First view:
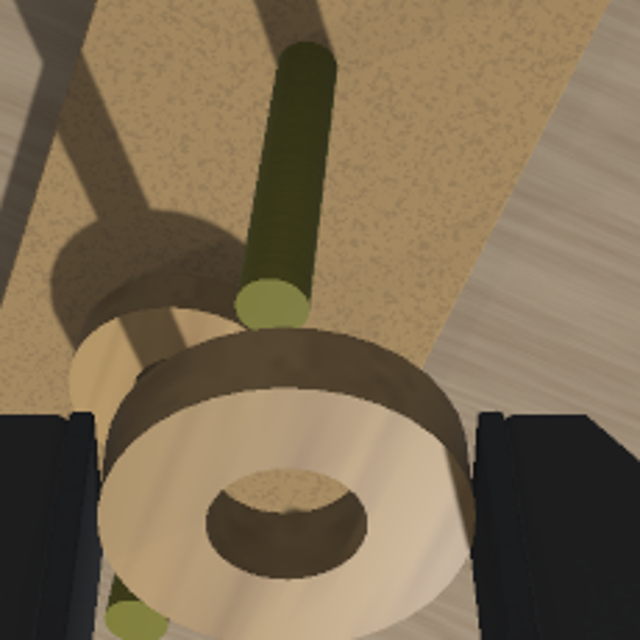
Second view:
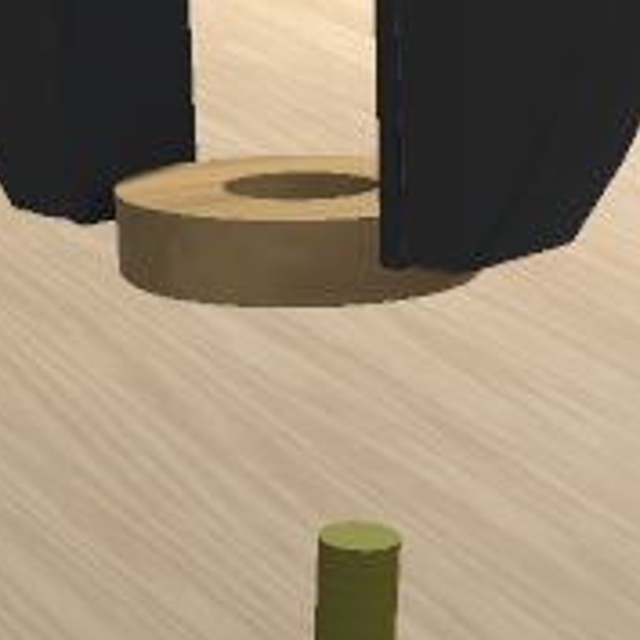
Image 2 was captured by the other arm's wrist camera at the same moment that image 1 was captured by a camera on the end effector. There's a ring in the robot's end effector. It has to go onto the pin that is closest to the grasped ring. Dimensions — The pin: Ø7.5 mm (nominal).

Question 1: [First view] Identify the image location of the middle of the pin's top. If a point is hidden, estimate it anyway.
[272, 307]
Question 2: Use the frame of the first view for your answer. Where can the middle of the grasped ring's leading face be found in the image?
[286, 459]
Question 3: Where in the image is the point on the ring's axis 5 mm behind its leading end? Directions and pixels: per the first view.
[286, 505]
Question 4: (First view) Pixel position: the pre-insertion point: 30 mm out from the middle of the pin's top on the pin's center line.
[237, 547]
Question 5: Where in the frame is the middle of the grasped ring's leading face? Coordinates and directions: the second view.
[302, 269]
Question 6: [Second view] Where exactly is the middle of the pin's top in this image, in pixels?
[359, 535]
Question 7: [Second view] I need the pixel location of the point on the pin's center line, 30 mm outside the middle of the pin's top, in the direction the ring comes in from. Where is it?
[374, 203]
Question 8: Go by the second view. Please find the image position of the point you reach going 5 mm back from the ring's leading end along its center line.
[300, 210]
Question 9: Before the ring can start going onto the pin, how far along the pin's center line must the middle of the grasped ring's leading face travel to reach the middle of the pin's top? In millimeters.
24.4 mm
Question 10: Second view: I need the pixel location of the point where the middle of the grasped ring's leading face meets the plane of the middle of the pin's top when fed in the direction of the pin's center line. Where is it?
[293, 539]
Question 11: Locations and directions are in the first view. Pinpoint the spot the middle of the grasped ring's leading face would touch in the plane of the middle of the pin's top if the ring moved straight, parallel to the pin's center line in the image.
[308, 271]
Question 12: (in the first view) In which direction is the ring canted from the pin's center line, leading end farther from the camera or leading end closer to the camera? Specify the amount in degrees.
0.0°
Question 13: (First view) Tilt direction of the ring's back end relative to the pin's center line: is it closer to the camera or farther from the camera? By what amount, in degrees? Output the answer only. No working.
0.0°
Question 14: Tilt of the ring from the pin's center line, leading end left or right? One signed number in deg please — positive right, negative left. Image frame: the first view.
-5.4
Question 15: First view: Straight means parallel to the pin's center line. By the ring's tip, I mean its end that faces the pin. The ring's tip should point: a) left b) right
b
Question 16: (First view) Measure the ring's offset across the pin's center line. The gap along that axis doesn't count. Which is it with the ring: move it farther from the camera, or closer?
Move it farther from the camera, 5.3 mm.
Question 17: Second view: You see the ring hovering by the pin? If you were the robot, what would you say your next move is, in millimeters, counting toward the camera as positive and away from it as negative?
-1.8 mm
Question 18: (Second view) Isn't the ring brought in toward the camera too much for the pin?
Yes
